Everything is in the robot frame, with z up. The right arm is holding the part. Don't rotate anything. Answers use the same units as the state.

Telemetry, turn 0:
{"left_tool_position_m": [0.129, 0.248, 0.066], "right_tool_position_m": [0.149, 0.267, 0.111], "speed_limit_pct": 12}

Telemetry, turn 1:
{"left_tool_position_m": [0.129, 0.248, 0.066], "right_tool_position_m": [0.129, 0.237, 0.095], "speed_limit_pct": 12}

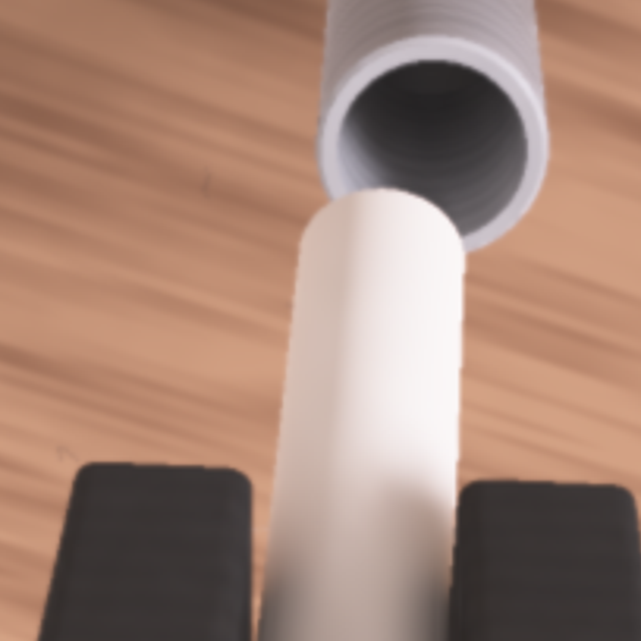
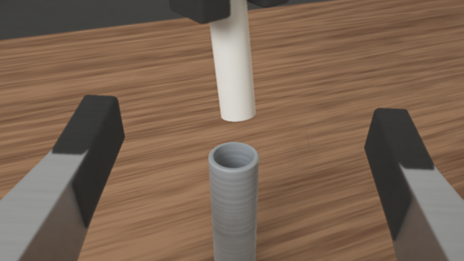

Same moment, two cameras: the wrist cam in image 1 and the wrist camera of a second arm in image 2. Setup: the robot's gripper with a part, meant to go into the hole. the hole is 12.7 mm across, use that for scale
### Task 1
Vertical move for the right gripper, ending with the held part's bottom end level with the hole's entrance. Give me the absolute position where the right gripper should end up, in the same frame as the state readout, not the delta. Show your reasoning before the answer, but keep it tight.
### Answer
Now at [0.129, 0.237, 0.095]
Move by [0.000, 0.000, -0.013]
x: 0.129 + 0.000 = 0.129
y: 0.237 + 0.000 = 0.237
z: 0.095 - 0.013 = 0.082
Final answer: [0.129, 0.237, 0.082]
